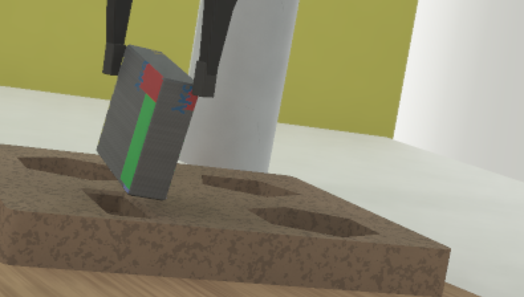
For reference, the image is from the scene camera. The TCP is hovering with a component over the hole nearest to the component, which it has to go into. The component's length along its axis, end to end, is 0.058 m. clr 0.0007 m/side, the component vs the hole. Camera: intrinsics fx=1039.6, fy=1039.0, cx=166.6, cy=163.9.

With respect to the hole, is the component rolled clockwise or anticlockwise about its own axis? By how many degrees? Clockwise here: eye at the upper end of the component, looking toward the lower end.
5° anticlockwise
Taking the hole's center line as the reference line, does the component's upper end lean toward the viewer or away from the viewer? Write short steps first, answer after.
If it were straight, the component would be seen about 81° from end-on
It's seen about 73° from end-on
Its upper end leans 81 - 73 = 8° toward the viewer, so its lower end points away from the viewer
Final answer: Toward
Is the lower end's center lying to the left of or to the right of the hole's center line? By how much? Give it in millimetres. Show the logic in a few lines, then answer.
Lower end at [128, 175], hole at [118, 202]
Gap along the axis ≈ 12.6 mm
Pushed straight in, it lands at [125, 200]
Its miss has a component of 6.6 px to the right
Scale that way ≈ 2.05 px/mm
Offset = 6.6 / 2.05 = 3.2 mm
Final answer: 3.2 mm right
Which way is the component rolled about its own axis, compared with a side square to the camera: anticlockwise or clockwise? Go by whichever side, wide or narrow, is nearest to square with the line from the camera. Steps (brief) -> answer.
Across its lower end, its midline runs from [111, 172] to [145, 178]
Square to the camera, that would run from [111, 170] to [146, 180]
So it's rolled about 23° anticlockwise
Final answer: Anticlockwise
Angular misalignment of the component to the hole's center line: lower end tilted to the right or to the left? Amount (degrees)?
8° left
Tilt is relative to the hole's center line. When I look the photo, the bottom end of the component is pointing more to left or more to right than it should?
left
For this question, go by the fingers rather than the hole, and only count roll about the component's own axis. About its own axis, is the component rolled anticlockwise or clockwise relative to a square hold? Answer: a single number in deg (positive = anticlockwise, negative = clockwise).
-18
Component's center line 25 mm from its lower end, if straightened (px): [136, 125]
